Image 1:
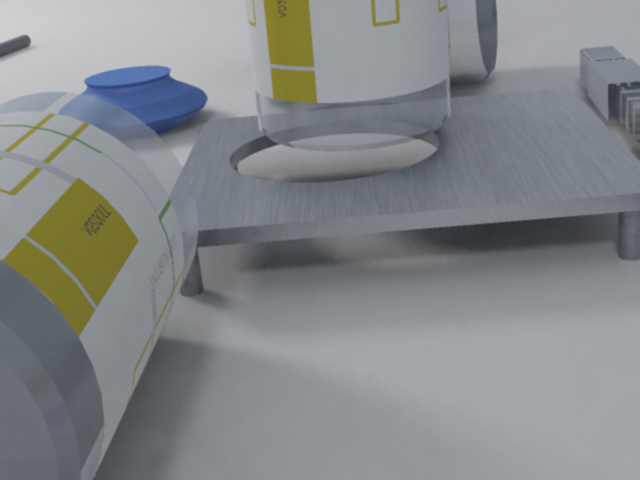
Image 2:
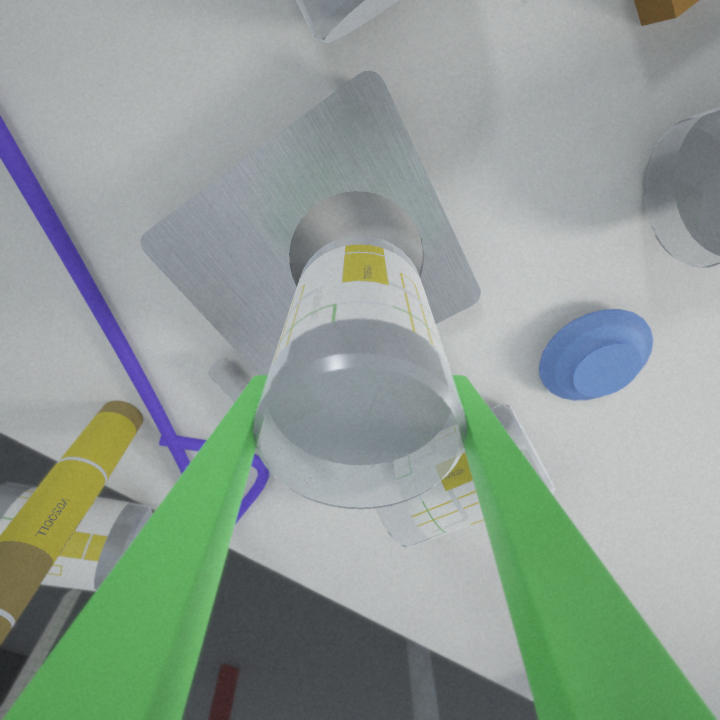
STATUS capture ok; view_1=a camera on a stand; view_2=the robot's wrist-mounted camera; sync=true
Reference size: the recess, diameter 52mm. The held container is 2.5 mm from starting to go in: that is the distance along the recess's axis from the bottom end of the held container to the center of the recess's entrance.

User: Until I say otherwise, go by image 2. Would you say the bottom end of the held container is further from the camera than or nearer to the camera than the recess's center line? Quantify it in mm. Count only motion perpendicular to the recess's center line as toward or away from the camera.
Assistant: further, 12.6 mm
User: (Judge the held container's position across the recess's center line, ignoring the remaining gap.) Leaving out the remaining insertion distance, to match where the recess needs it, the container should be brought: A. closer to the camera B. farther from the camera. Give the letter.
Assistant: A
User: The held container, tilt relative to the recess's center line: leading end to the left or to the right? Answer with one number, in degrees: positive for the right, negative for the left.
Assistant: 1.1
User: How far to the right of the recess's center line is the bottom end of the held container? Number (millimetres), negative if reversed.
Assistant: 0.7
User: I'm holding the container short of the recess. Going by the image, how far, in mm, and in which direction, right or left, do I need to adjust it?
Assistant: 0.7 mm, left
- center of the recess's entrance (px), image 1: (334,148)
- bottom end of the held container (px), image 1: (354,124)
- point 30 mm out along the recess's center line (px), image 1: (322,26)
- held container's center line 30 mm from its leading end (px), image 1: (346,6)
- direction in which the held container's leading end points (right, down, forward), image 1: [0.08, 0.93, 0.37]
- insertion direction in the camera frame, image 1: [0.10, 0.93, 0.36]
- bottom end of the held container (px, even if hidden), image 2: (360,295)
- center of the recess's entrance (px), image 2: (356,262)
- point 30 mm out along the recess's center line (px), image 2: (357,295)
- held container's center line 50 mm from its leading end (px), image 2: (360,367)
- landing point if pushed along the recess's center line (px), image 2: (359,292)
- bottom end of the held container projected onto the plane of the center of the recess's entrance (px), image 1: (355,134)
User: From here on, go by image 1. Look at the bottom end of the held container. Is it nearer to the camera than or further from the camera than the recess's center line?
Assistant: further
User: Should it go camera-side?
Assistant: Yes.
